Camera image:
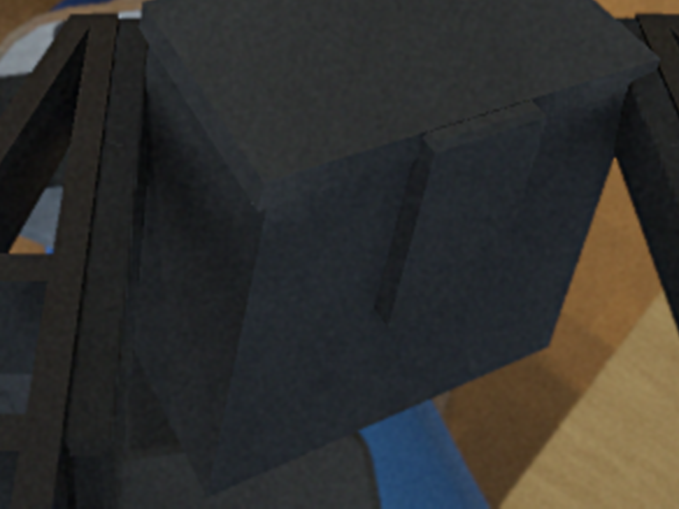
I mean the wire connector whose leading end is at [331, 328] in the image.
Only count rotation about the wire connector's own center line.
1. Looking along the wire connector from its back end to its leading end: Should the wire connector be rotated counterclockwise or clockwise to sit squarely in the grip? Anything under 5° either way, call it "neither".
Clockwise
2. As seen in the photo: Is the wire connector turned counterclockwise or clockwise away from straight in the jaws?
Counterclockwise
